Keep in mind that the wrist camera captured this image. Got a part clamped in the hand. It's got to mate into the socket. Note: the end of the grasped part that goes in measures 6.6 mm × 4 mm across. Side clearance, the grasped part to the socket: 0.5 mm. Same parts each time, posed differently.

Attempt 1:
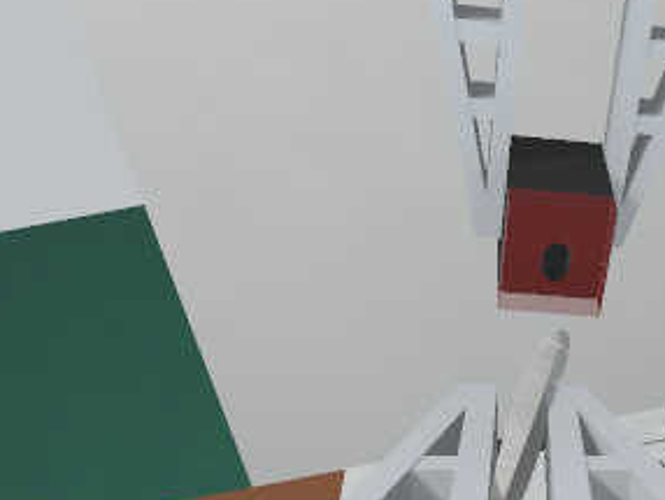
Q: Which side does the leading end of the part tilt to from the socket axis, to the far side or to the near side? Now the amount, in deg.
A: far side, 19 deg
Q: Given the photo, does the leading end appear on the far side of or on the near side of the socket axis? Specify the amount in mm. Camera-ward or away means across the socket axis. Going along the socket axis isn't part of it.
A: far side, 3 mm
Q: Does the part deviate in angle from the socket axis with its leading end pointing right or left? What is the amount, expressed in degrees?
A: right, 7 deg
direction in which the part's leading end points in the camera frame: [0.11, -0.27, 0.96]

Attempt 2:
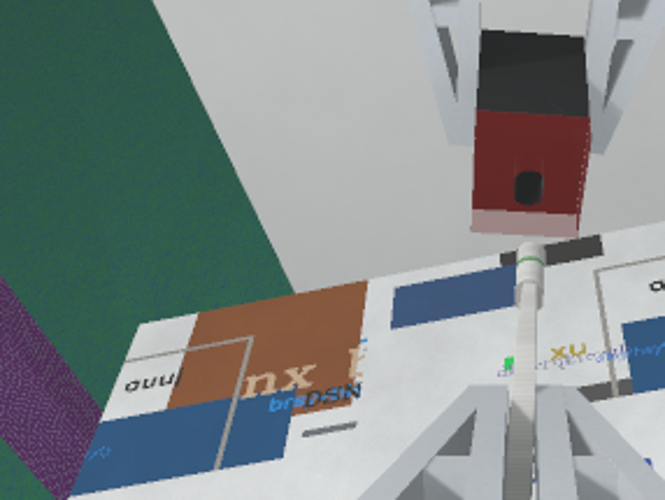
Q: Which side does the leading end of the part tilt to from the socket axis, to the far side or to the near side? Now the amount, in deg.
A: 0 deg
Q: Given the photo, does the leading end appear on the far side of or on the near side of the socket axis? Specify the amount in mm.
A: near side, 4 mm
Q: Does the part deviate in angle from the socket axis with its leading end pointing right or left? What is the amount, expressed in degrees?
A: right, 2 deg
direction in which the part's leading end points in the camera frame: [0.02, -0.75, 0.66]

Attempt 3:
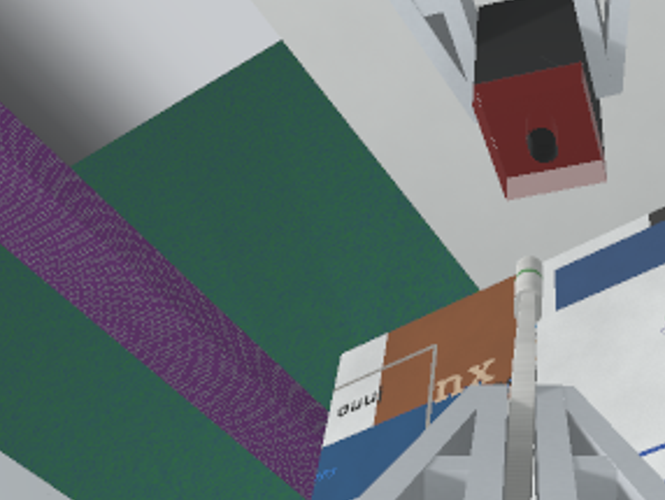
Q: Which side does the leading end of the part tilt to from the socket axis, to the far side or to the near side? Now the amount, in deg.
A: far side, 8 deg
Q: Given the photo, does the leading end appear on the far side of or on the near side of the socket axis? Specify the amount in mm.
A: 0 mm
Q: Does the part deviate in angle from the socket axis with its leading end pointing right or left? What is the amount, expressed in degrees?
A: right, 2 deg
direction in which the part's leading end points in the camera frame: [0.01, -0.67, 0.74]
